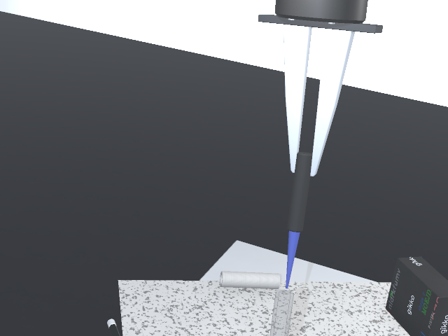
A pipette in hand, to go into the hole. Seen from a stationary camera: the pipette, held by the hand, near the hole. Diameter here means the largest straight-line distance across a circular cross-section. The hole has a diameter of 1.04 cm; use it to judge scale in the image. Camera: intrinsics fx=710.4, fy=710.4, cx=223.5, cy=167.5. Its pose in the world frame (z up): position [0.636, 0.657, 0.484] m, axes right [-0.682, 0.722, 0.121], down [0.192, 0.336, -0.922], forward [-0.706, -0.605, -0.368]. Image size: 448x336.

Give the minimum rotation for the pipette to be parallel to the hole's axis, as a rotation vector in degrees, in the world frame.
[0, 0, 0]

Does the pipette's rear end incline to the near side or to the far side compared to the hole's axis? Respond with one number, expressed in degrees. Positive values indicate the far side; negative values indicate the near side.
0

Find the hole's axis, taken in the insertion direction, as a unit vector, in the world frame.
[0.15, 0.14, -0.98]

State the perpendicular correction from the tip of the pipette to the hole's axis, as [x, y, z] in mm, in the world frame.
[2.6, 0.5, 0.5]

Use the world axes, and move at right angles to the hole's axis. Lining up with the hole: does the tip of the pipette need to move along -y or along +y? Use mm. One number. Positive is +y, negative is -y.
+0.5

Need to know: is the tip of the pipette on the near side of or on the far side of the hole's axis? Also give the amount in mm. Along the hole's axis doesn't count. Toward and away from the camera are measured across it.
Can't tell exactly from this view: somewhere between 0.0 mm and 12.0 mm to the far side. A closer look or another angle would help.

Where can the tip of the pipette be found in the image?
(286, 288)

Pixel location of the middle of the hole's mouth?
(284, 292)

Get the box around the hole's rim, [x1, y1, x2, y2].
[279, 290, 290, 294]

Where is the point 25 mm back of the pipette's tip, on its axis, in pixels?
(290, 261)

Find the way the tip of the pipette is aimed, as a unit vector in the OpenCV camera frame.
[-0.12, 0.98, 0.17]

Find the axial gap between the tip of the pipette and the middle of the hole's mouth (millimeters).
3.4

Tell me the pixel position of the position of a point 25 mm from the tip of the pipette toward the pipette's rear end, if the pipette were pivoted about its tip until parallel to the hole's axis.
(290, 261)

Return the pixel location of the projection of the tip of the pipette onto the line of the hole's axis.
(285, 289)

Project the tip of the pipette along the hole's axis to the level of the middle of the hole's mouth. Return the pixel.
(286, 291)
